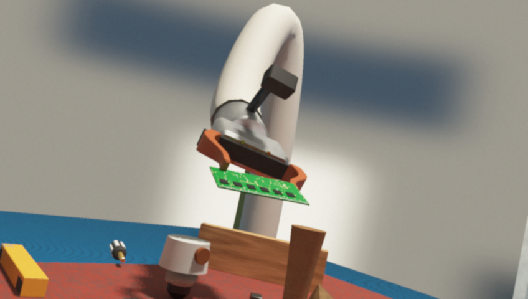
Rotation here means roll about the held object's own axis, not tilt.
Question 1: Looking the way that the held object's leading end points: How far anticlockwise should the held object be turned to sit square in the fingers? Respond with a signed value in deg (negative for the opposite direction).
10
